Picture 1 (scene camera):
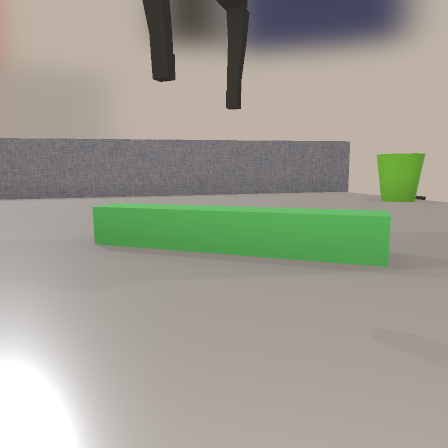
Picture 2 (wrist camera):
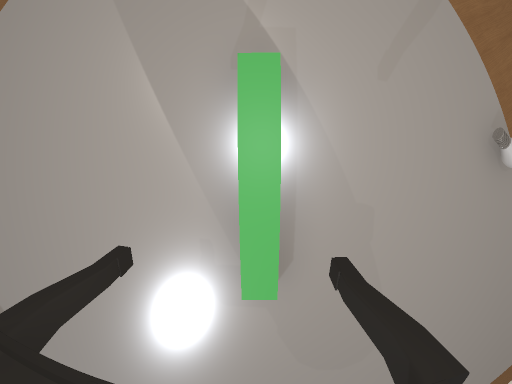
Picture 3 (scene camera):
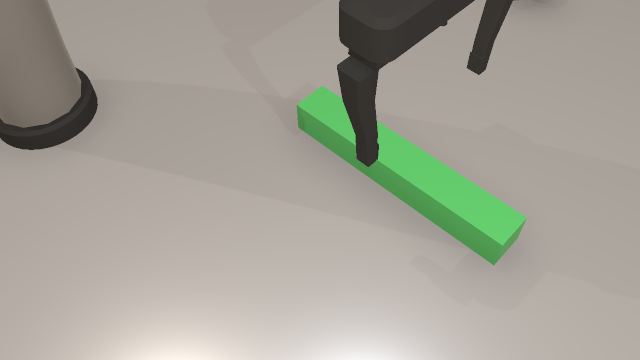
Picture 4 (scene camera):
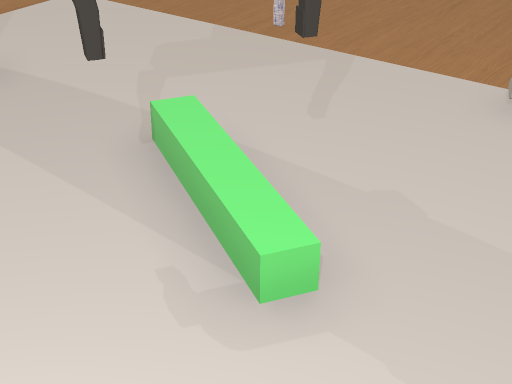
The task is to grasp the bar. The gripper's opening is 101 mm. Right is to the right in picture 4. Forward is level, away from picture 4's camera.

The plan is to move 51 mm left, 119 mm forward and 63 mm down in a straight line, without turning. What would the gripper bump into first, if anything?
Nothing
